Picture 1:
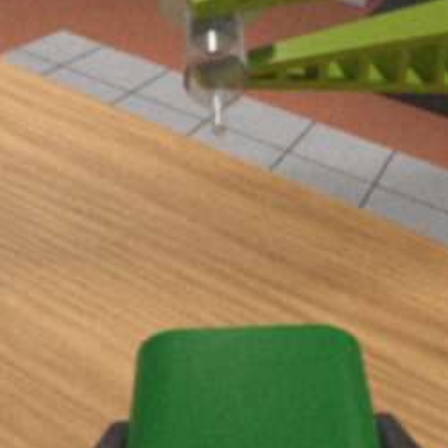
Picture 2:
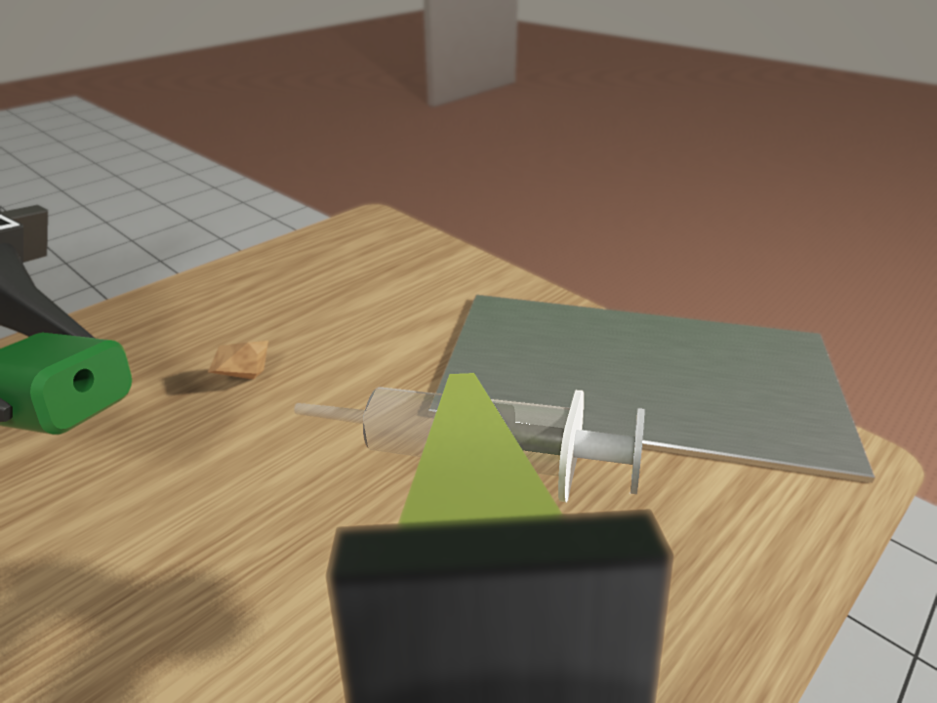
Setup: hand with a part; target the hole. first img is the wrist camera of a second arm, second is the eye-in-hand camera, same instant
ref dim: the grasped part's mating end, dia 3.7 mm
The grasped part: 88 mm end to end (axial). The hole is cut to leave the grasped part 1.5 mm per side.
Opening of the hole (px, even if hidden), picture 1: x=259, y=350
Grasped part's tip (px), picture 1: x=218, y=130
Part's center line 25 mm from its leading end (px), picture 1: x=216, y=76
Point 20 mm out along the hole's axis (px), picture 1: x=253, y=255
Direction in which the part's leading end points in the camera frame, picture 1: [0.02, 0.59, -0.80]
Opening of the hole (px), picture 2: x=83, y=380
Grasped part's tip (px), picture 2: x=297, y=408
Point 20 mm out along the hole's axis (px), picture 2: x=140, y=387
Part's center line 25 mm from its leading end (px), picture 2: x=384, y=419
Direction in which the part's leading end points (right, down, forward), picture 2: [-0.96, -0.09, 0.26]
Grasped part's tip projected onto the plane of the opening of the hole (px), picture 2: x=104, y=383
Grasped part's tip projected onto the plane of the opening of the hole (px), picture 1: x=218, y=368
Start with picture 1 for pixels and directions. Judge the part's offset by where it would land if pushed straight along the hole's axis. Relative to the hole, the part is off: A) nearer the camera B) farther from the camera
B
